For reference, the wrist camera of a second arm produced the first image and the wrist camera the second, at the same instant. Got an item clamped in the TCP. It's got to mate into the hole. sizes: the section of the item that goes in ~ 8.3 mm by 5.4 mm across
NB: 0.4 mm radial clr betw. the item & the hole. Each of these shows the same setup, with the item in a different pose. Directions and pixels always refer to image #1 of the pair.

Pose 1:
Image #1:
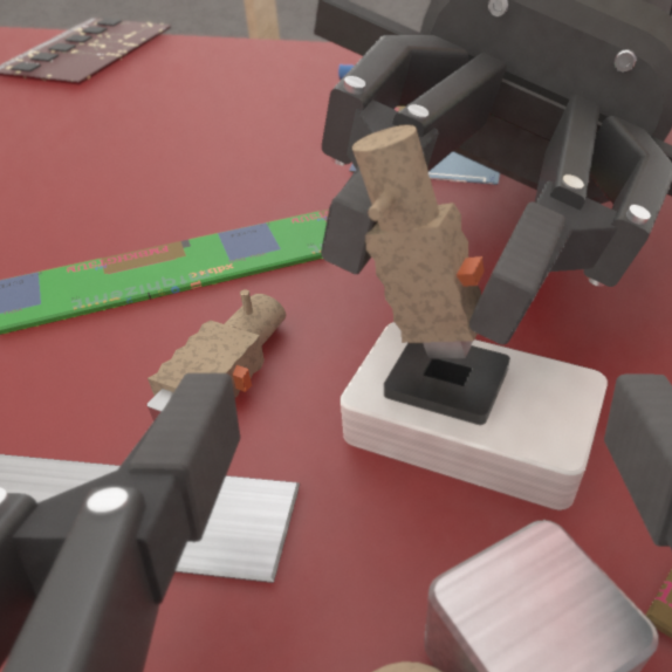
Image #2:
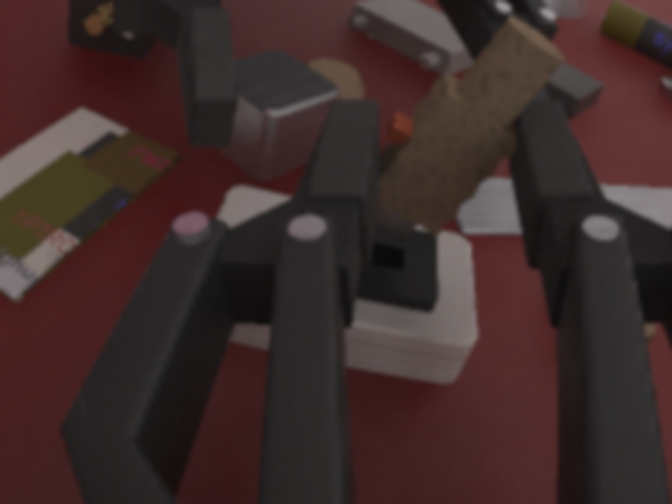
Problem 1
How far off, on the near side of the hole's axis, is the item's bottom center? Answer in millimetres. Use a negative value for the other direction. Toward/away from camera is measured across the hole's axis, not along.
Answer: 1.3

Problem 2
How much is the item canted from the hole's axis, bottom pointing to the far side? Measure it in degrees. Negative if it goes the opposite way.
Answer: -4
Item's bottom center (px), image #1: (451, 350)

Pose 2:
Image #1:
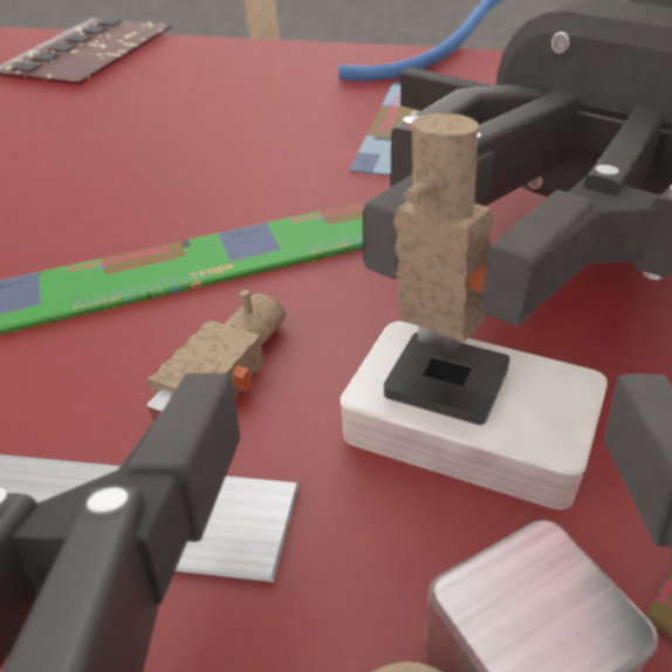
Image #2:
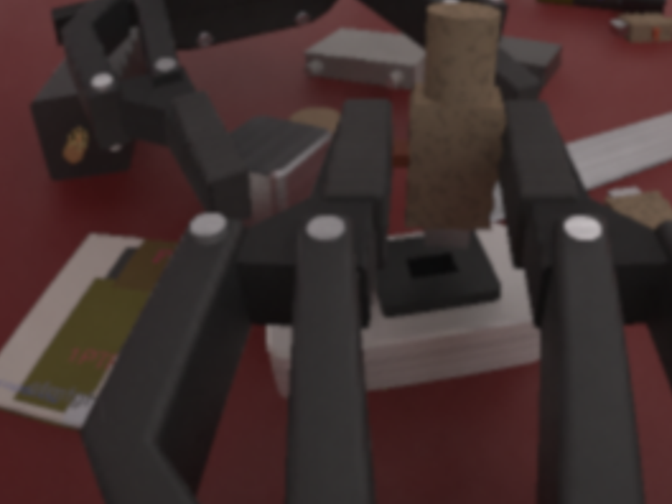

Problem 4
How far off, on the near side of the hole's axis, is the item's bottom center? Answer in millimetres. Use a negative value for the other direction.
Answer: -1.9

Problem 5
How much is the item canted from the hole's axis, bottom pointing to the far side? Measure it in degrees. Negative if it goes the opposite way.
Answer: -2
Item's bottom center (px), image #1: (441, 341)

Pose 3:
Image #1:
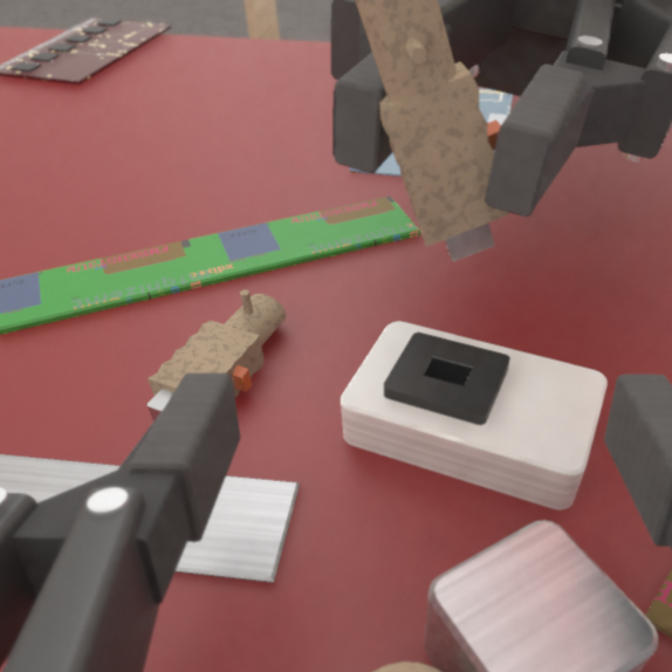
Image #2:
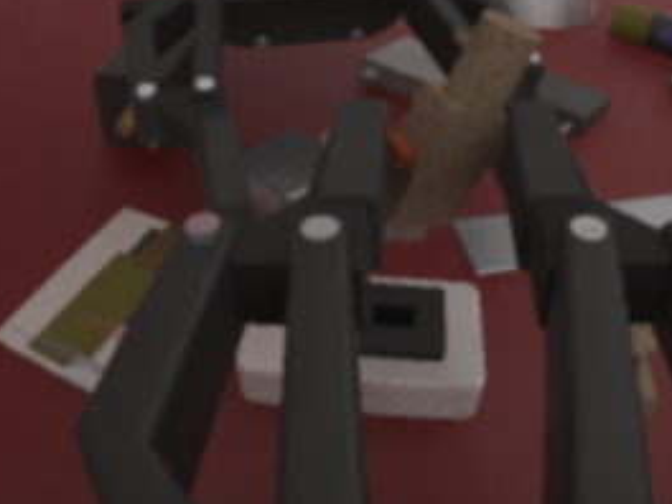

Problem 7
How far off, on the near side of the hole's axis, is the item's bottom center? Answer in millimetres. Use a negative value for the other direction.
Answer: -4.1

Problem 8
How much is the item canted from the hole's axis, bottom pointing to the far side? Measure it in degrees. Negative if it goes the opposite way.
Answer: -2
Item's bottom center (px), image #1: (470, 248)

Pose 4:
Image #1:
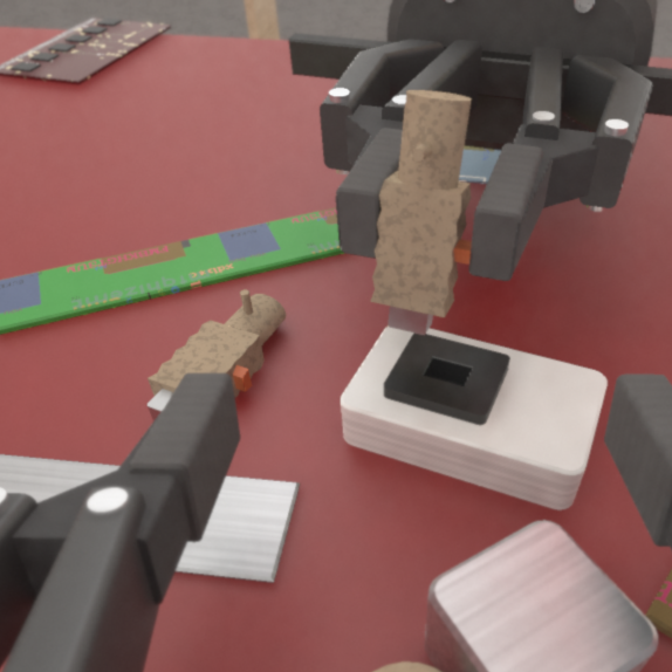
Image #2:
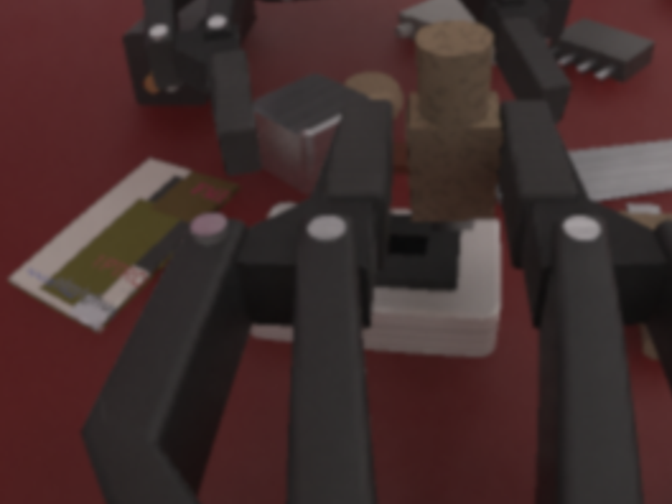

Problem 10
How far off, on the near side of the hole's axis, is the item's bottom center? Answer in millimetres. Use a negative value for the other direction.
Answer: -4.3

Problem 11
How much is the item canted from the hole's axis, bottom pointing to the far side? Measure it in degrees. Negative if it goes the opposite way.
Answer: -13
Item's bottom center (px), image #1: (409, 326)

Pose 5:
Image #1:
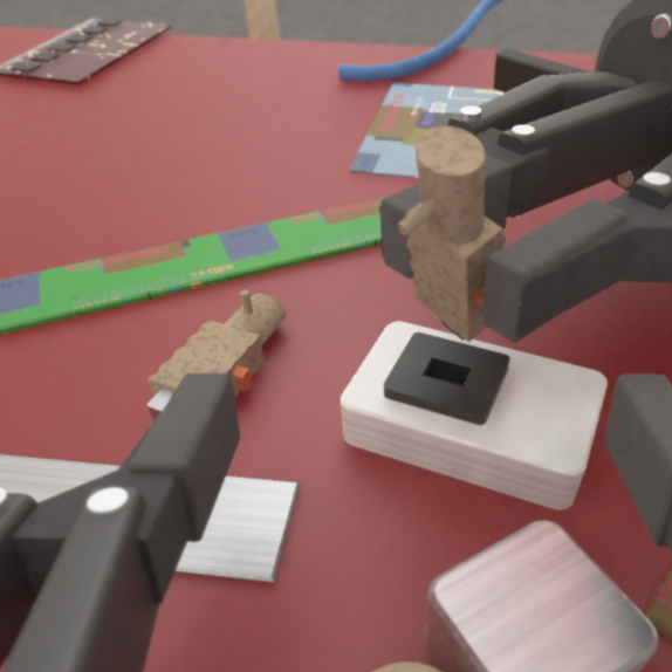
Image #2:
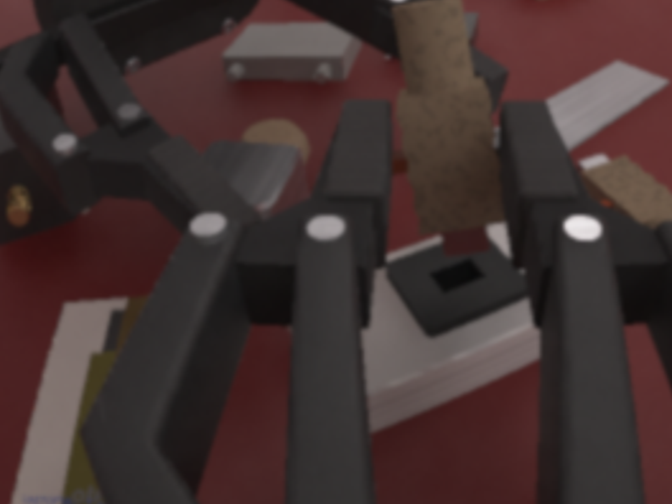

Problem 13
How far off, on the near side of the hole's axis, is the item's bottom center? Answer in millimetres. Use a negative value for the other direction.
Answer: -3.9

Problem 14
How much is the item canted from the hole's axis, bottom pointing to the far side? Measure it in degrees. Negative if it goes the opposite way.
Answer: 18
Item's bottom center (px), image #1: (458, 322)

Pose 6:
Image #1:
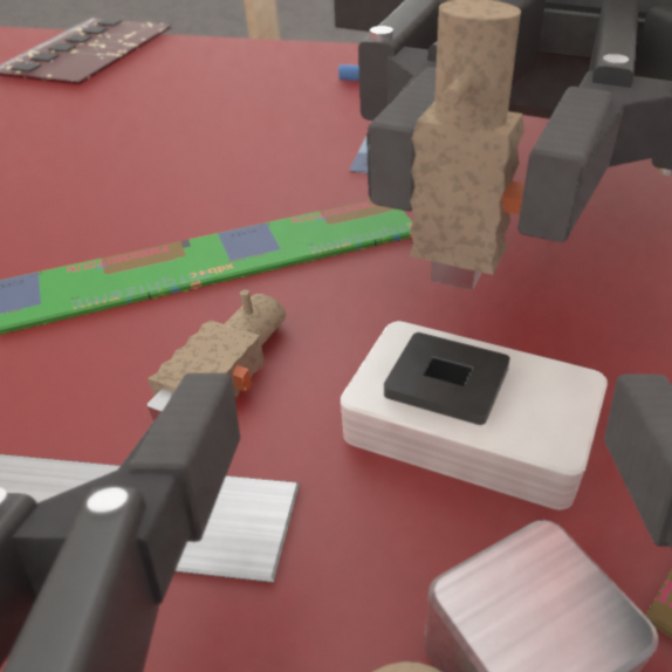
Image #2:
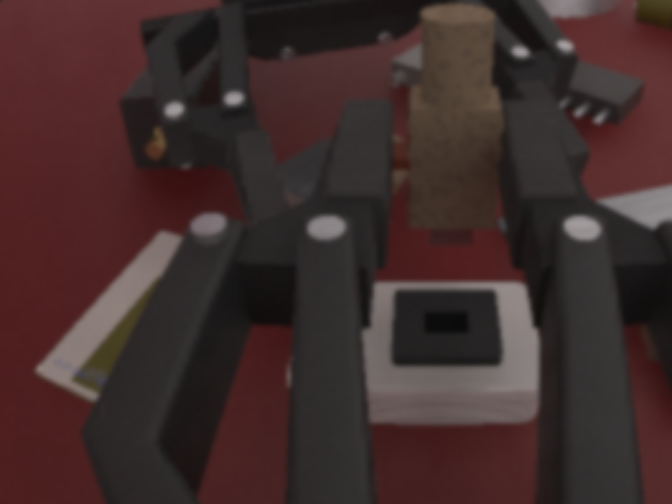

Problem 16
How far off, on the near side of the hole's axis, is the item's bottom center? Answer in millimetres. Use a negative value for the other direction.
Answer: 0.0

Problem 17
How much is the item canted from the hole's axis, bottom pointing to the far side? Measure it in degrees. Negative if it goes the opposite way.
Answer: 0
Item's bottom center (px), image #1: (455, 278)
